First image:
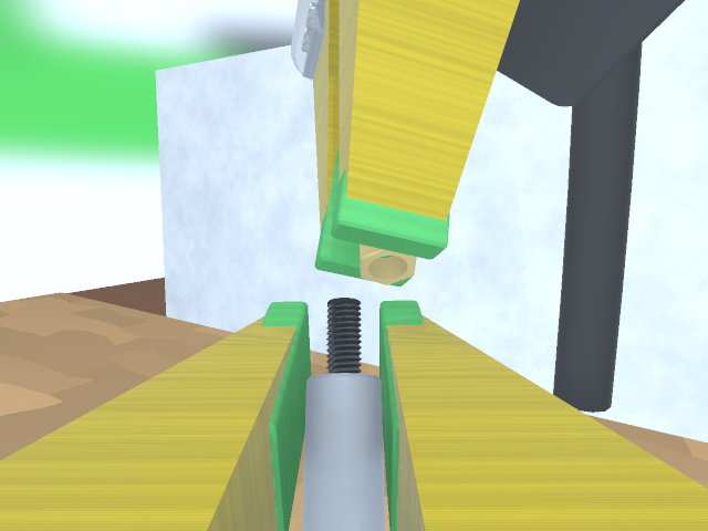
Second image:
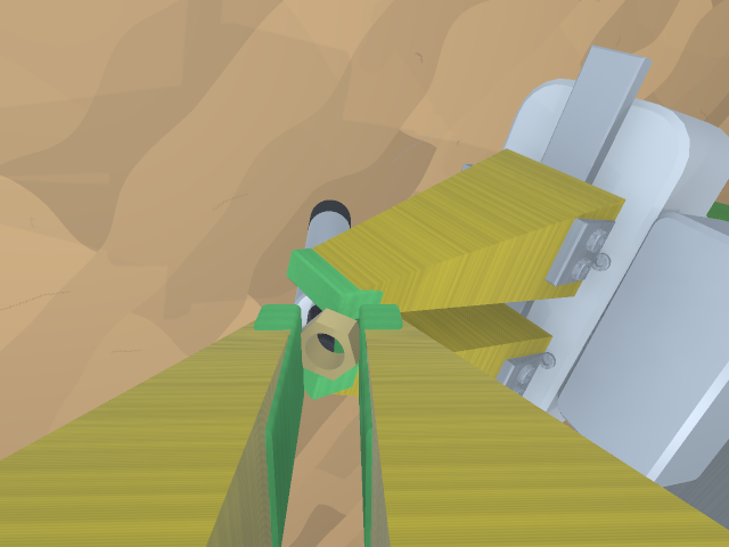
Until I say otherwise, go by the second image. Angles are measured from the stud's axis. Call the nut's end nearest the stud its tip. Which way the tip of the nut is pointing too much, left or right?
It points too much to the right.
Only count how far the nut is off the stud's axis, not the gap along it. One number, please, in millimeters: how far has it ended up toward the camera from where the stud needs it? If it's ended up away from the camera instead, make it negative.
+7 mm
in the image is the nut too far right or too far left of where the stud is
too far right
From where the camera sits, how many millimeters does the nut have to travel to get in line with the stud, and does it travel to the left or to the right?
3 mm, to the left
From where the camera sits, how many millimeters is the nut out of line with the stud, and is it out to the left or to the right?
3 mm, to the right
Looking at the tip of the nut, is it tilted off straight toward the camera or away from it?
Away
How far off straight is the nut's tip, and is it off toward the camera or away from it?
1.7°, away from the camera
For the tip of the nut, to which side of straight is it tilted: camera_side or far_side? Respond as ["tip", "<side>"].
["tip", "far_side"]
